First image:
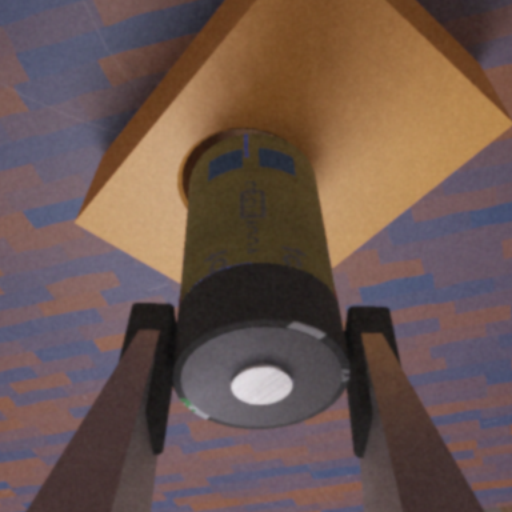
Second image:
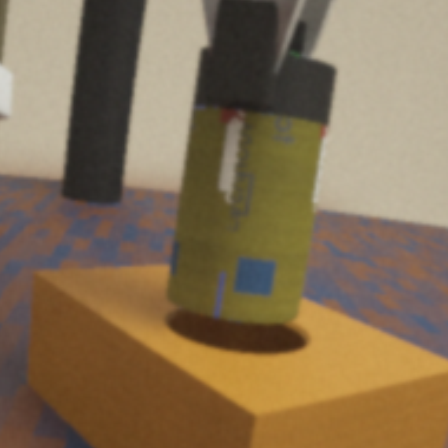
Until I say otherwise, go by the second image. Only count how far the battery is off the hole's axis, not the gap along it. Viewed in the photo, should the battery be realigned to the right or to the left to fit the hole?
Right
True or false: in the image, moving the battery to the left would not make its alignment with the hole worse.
False
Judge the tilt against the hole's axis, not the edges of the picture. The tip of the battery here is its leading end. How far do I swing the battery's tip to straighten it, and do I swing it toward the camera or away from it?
4°, away from the camera
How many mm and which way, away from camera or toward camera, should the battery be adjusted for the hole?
2.9 mm toward the camera.
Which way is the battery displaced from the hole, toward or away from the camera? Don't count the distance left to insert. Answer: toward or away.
away
